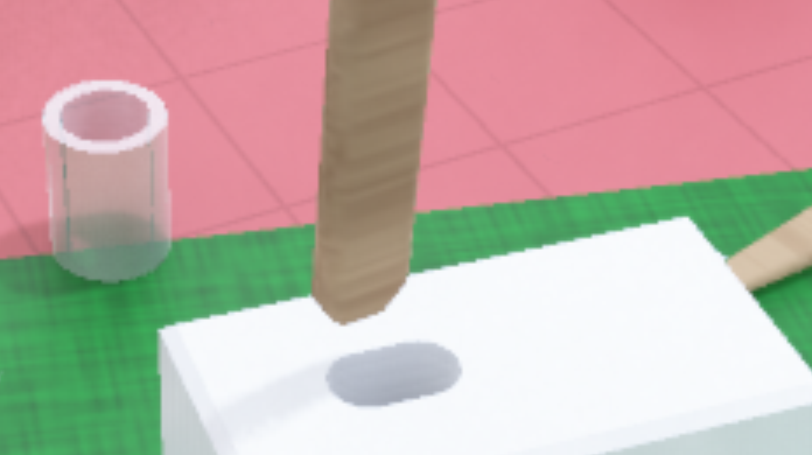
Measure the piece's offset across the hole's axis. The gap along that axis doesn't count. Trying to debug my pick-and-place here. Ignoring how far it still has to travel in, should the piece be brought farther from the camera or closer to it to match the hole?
Closer
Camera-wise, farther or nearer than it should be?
Farther
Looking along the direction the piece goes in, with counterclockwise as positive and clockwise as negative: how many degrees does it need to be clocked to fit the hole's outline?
-12°
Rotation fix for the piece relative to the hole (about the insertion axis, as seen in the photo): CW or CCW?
CW
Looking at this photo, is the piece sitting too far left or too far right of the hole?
It's sitting too far left.
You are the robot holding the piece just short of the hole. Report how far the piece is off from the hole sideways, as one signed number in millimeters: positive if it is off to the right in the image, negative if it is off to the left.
-5 mm
